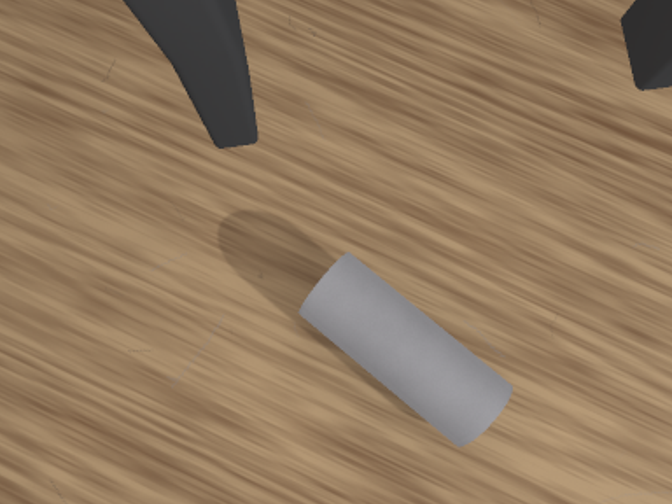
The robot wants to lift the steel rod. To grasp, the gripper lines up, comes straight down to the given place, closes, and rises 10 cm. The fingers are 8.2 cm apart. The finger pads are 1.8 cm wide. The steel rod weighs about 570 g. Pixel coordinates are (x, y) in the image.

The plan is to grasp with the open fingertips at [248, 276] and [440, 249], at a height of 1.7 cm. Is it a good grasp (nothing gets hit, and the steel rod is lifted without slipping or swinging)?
No.
